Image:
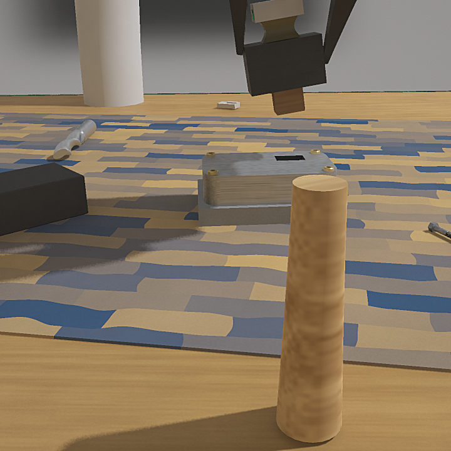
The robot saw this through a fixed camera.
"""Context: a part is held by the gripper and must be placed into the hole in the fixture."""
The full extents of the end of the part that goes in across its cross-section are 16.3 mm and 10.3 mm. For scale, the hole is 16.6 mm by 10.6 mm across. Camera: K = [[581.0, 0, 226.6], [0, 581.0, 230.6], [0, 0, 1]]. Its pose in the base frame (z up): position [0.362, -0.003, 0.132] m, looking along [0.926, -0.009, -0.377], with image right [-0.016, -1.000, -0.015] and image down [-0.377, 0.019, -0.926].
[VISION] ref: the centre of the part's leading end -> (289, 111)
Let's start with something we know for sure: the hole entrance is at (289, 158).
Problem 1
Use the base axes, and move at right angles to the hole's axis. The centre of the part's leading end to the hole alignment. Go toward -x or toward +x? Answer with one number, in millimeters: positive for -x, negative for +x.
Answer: 5
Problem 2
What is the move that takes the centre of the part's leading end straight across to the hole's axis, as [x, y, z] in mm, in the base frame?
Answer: [-4.6, -0.3, 0.0]
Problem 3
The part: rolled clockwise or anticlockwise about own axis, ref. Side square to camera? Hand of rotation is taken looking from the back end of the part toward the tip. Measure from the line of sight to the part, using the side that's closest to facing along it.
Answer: anticlockwise
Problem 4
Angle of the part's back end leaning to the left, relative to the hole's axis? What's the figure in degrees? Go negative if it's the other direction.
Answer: 9
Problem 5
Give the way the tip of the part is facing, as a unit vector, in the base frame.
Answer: [0.00, -0.15, -0.99]
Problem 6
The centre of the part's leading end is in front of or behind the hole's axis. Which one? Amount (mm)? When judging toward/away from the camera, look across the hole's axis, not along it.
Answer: Unclear from this view: probably between 2 mm behind and 12 mm behind. A closer look or another angle would help.
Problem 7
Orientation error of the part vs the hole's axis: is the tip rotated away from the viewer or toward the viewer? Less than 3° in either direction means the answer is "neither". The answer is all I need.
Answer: neither
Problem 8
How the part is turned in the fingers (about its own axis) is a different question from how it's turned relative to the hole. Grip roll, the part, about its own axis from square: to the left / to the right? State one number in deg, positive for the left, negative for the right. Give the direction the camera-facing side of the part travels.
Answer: -8
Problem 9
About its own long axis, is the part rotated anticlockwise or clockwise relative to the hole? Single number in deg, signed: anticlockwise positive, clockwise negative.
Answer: 1
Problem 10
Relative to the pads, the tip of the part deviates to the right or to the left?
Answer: right
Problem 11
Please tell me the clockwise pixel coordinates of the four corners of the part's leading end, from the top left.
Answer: (274, 112), (301, 107), (304, 110), (277, 115)
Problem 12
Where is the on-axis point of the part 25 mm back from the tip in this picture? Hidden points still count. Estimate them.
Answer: (283, 66)
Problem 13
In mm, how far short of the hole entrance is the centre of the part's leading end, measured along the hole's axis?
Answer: 26 mm
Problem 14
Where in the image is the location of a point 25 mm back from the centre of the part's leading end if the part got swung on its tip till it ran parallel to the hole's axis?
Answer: (290, 66)
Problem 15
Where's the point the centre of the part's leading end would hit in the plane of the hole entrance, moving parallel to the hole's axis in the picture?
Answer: (288, 156)
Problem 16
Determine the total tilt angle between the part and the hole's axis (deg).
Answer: 9
